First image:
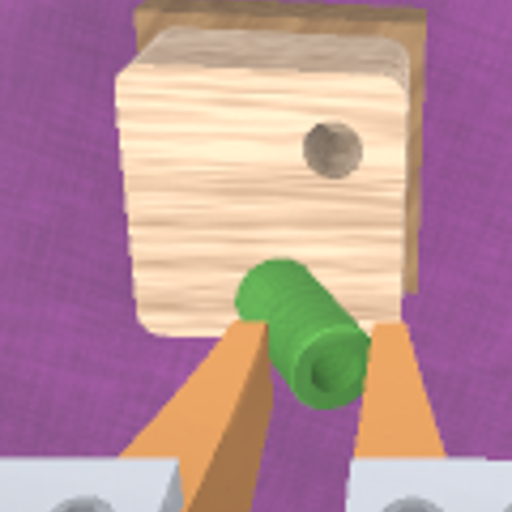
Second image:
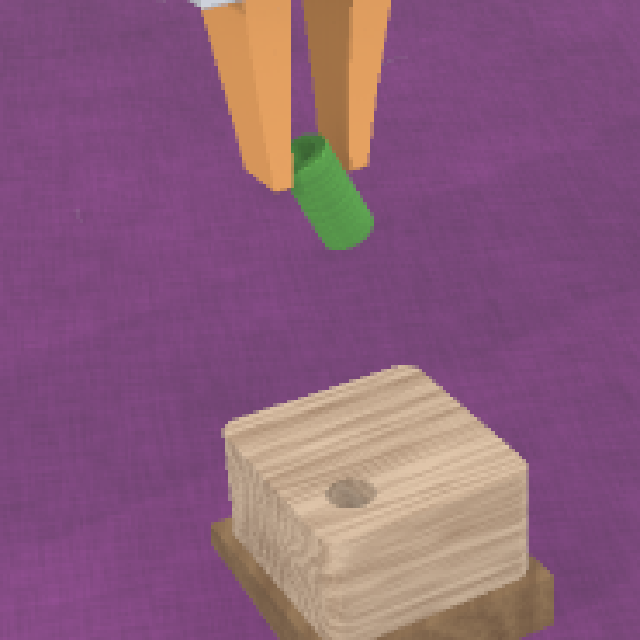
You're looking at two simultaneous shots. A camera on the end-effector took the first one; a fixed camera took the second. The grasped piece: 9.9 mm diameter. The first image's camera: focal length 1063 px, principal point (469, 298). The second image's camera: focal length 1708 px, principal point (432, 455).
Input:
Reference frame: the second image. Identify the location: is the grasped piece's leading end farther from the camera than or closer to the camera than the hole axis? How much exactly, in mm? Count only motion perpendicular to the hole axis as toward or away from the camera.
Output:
0.6 mm closer
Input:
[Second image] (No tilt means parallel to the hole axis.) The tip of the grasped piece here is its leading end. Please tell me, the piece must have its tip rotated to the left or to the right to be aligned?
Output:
To the left.
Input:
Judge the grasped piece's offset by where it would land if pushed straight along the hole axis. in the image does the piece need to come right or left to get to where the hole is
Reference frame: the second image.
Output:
left
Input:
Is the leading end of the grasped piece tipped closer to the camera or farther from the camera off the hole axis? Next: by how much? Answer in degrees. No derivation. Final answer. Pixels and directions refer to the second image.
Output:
13.7° farther
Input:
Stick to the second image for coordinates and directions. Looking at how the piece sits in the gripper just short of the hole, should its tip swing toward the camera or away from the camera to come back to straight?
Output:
Its tip should swing 13.7° toward the camera.
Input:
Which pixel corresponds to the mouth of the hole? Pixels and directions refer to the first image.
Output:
(332, 150)
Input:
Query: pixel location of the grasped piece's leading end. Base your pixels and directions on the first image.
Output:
(275, 296)
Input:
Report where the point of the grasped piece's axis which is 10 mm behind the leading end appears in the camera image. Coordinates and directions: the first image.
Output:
(305, 332)
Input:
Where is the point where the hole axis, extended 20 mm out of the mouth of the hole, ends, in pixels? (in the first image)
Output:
(321, 193)
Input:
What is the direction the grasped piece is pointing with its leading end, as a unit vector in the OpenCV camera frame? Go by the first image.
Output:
[-0.47, -0.40, 0.78]
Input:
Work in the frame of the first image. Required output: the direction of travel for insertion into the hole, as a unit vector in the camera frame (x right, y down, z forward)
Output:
[-0.03, -0.45, 0.89]
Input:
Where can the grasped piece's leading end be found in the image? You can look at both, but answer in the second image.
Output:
(348, 230)
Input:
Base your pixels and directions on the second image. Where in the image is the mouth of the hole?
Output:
(351, 493)
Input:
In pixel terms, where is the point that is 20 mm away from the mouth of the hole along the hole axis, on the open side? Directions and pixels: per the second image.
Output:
(345, 407)
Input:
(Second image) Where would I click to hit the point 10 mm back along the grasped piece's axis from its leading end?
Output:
(323, 190)
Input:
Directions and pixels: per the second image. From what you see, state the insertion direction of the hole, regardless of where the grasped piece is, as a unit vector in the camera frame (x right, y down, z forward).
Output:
[0.02, 0.83, 0.56]
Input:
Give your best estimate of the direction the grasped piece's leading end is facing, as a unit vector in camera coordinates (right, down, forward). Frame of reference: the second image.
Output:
[0.39, 0.59, 0.70]
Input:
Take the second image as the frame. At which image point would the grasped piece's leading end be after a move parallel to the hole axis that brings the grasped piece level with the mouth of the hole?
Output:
(362, 494)
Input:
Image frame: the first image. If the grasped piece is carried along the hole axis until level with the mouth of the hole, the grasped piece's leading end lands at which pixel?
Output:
(322, 140)
